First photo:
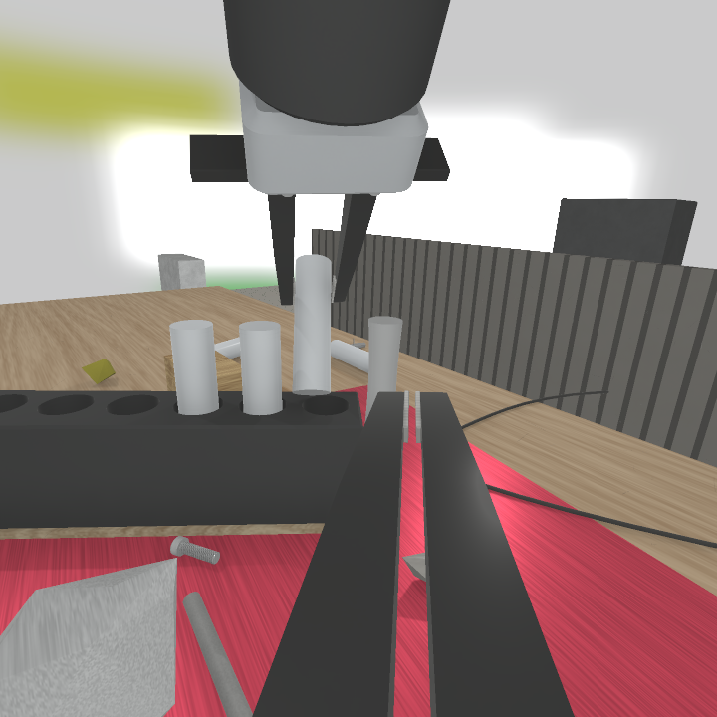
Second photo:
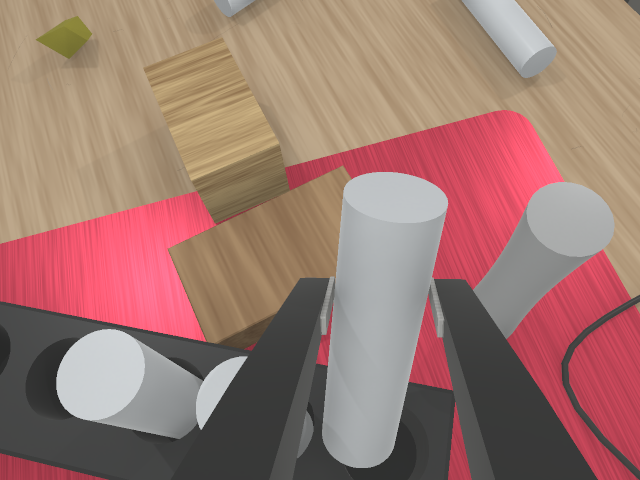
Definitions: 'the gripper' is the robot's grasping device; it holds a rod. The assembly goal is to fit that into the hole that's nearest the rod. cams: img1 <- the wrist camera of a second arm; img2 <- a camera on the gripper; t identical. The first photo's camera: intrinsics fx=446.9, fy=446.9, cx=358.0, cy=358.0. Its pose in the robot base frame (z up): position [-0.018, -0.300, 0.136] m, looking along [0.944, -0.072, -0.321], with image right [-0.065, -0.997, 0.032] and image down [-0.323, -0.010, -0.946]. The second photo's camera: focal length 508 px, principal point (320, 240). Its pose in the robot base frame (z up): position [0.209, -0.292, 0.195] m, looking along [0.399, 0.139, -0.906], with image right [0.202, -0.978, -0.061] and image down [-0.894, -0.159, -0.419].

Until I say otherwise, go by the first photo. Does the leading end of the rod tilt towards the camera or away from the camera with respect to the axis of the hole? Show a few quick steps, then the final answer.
If it were straight, the rod would be seen about 67° from end-on
It's seen about 99° from end-on
Its back end leans 99 - 67 = 32° away from the camera, so its leading end points towards the camera
=> towards
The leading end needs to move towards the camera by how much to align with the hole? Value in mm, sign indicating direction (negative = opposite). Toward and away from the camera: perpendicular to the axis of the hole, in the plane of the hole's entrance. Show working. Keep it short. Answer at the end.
Leading end at (311, 392), hole at (325, 405)
Gap along the axis ≈ 7.0 mm
Pushed straight in, it lands at (311, 404)
Its miss has a component of 1.1 px away from the camera
Scale that way ≈ 0.73 px/mm
Offset = 1.1 / 0.73 = 1.5 mm
=> 1.5
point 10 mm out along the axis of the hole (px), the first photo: (325, 389)
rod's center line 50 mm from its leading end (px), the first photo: (312, 310)
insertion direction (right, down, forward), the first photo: [-0.03, 0.95, 0.32]
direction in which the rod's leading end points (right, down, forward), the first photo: [0.01, 0.97, -0.22]
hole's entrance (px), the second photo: (384, 446)
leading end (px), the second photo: (358, 434)
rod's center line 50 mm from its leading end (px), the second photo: (378, 307)
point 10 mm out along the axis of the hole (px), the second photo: (386, 444)
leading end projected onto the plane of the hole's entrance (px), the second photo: (358, 435)
